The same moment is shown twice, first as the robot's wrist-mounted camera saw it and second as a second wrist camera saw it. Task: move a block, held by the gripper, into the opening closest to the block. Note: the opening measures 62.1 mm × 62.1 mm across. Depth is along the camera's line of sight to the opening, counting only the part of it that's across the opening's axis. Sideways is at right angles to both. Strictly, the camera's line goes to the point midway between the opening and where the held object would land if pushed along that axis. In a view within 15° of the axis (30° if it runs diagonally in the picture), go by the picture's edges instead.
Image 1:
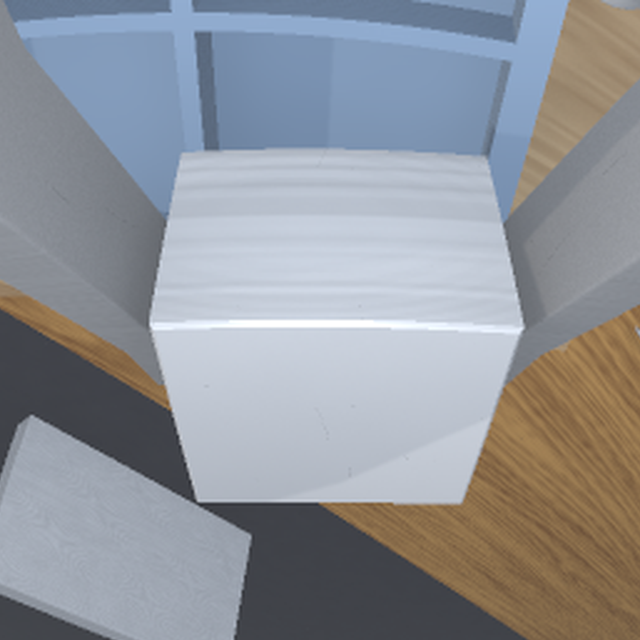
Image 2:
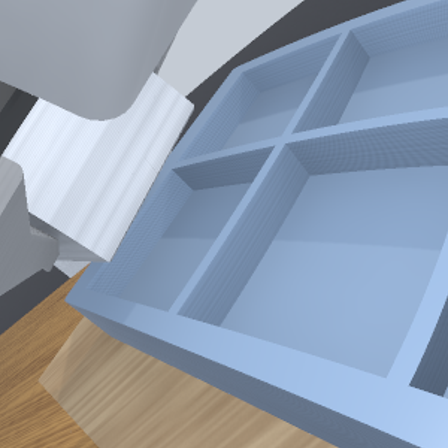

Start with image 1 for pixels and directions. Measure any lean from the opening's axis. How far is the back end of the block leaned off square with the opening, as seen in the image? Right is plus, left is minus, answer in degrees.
7°
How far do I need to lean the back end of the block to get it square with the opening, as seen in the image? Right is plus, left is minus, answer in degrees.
-7°
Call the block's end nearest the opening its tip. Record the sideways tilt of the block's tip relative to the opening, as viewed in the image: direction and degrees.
Left, 7°
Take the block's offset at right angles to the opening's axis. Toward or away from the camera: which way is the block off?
Away from the camera
